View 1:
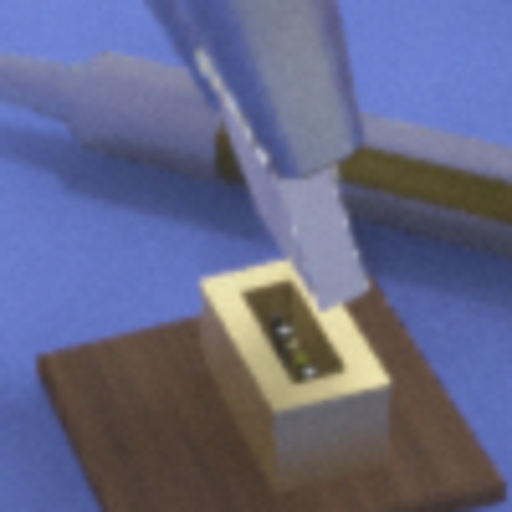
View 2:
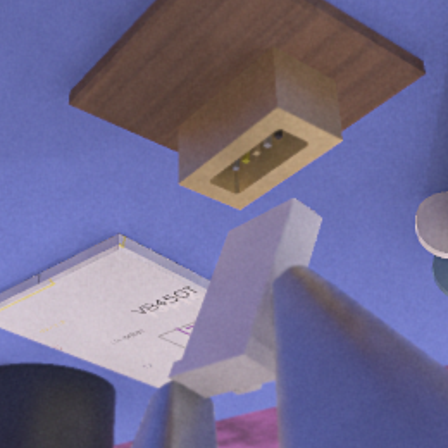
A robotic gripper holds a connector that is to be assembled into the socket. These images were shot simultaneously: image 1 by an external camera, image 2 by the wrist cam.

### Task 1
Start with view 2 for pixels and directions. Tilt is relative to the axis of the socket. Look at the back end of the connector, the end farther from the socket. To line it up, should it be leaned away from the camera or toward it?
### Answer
Away
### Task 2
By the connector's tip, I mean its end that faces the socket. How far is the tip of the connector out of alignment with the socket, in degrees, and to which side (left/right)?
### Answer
19 degrees, right
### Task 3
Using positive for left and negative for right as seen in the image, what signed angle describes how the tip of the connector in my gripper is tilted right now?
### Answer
-19°
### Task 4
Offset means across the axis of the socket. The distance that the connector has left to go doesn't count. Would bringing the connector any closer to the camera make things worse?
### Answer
No
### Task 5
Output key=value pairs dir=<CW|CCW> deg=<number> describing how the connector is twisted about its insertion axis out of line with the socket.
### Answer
dir=CCW deg=3
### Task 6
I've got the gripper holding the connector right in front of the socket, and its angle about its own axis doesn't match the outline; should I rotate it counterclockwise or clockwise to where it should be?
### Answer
Rotate it 3° clockwise.
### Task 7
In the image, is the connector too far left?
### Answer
No
